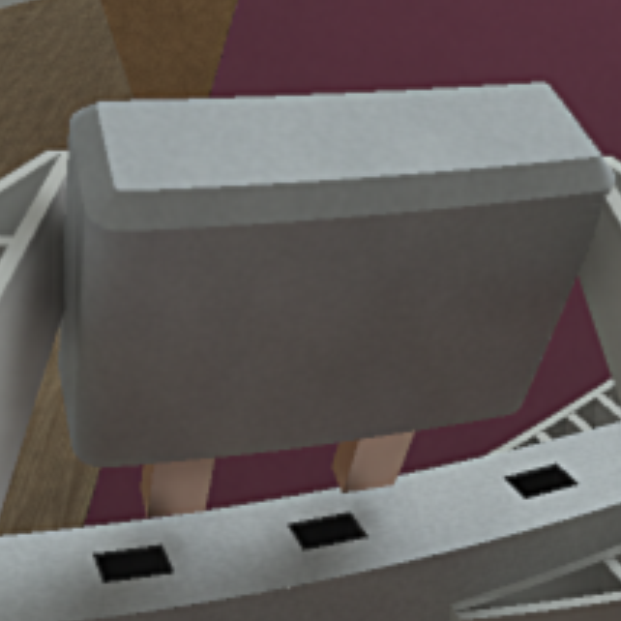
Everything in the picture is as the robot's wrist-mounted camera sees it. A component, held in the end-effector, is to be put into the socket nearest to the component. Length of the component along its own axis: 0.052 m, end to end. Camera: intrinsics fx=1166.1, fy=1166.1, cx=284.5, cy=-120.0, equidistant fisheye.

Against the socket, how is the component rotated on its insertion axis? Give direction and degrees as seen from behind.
Clockwise 3°
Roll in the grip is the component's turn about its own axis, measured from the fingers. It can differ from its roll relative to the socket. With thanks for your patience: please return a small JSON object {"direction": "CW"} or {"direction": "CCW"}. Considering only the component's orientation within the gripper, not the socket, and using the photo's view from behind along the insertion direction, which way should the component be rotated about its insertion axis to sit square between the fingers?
{"direction": "CW"}
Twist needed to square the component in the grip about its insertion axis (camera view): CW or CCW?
CW
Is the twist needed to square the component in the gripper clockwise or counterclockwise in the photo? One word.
clockwise
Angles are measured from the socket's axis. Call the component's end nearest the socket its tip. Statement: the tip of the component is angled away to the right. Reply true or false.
false
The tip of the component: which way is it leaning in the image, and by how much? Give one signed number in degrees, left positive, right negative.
7°
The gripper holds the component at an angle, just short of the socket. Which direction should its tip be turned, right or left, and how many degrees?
Right, 7 degrees
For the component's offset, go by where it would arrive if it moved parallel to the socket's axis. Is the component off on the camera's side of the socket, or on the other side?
the other side
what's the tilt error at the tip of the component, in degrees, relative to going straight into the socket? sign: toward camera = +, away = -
-20°
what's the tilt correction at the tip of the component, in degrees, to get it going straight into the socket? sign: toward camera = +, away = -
+20°
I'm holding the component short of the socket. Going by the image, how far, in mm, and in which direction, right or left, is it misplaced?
3.9 mm, right
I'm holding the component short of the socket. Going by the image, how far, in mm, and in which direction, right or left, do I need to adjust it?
3.9 mm, left
